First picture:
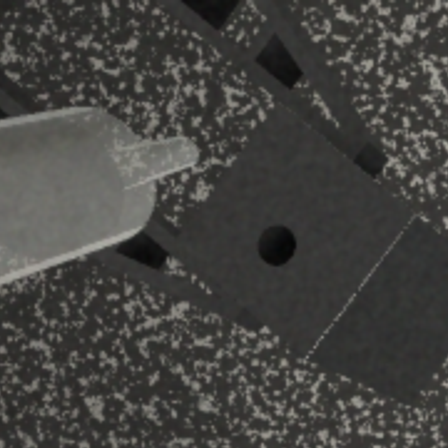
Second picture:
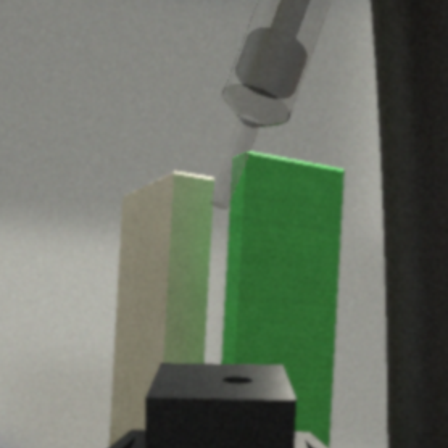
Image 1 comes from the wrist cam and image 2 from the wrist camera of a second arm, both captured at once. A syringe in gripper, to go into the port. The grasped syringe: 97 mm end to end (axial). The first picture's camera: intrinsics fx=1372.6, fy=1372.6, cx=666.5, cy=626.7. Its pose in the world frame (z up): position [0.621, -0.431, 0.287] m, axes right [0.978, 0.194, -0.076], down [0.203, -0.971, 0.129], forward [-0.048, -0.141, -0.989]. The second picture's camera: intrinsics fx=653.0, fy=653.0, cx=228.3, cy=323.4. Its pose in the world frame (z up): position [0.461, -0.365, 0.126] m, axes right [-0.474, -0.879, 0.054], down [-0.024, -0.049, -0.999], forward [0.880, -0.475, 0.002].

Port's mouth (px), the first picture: (276, 245)
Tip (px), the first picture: (184, 151)
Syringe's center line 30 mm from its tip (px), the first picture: (21, 195)
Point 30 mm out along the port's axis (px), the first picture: (143, 165)
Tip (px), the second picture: (218, 205)
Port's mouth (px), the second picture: (237, 380)
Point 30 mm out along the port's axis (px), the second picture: (241, 196)
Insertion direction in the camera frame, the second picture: [-0.02, 0.99, 0.16]
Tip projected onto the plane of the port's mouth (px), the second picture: (215, 377)
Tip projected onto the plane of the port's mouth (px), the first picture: (305, 230)
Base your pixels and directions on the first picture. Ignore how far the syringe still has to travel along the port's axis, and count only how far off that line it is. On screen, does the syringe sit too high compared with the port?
Yes
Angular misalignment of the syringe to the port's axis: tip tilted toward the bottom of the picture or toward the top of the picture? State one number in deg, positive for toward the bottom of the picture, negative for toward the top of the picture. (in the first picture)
-25.5
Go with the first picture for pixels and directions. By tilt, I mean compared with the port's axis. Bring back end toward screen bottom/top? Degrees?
Toward screen top, 25.5°
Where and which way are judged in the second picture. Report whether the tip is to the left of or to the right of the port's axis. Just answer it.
Left
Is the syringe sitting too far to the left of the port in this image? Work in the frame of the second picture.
Yes
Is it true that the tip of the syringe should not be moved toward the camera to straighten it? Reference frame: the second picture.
Yes
